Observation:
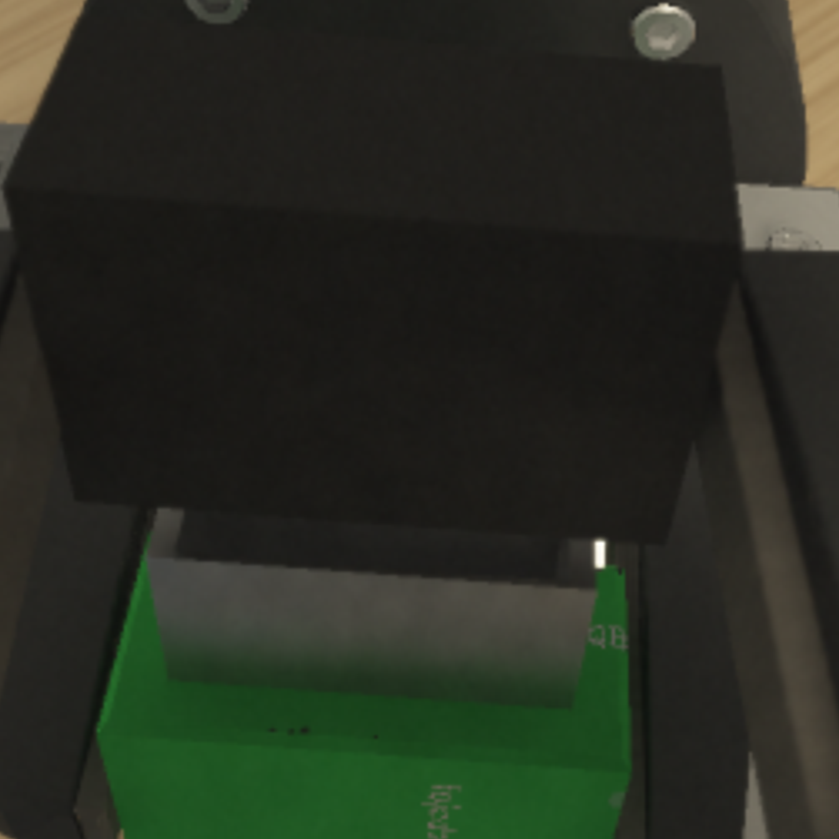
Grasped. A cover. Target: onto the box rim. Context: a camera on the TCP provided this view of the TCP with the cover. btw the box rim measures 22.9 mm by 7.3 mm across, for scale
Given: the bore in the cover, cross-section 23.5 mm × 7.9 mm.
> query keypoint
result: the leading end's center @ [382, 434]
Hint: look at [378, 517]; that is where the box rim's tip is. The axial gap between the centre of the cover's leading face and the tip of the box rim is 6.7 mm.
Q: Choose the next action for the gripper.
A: It's lined up and straight, so push it straight on.
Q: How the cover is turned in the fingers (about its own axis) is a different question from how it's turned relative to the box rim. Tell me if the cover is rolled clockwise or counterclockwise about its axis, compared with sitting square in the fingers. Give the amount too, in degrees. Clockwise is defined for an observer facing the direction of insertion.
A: Clockwise, 5 degrees
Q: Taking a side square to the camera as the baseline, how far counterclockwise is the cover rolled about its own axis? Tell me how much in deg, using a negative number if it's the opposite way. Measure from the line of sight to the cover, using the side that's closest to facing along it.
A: -5
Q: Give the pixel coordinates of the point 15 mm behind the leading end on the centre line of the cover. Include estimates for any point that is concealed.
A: [387, 192]
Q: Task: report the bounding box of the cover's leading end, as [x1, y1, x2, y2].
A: [75, 330, 664, 550]
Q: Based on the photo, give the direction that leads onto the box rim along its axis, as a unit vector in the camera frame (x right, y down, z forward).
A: [-0.06, 0.68, 0.73]
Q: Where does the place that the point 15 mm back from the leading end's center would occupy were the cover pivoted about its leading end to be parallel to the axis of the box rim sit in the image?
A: [387, 192]
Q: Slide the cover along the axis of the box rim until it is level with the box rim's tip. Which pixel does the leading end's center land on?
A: [381, 518]
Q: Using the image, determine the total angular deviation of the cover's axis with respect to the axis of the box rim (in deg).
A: 0 degrees
